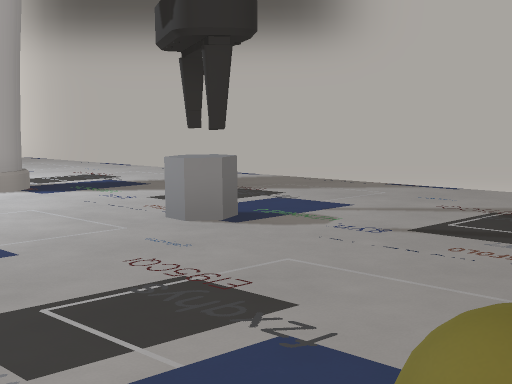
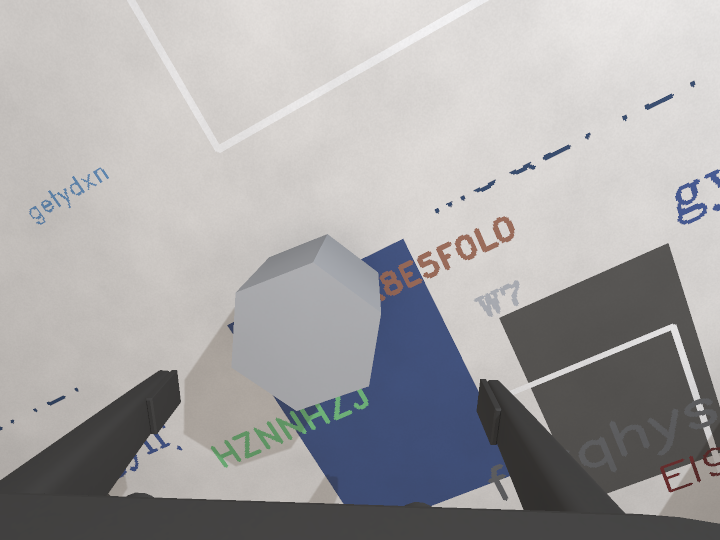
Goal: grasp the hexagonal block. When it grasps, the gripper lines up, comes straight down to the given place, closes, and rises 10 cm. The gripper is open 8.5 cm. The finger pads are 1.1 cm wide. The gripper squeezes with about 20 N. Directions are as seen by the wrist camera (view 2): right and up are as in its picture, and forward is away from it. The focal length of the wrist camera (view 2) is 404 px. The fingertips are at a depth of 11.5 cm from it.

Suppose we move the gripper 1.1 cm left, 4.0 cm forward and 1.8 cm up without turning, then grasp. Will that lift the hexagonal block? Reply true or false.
true

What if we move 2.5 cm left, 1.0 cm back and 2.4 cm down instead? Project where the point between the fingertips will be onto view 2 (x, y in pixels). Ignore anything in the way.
(230, 493)

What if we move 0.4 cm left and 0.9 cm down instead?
(312, 423)
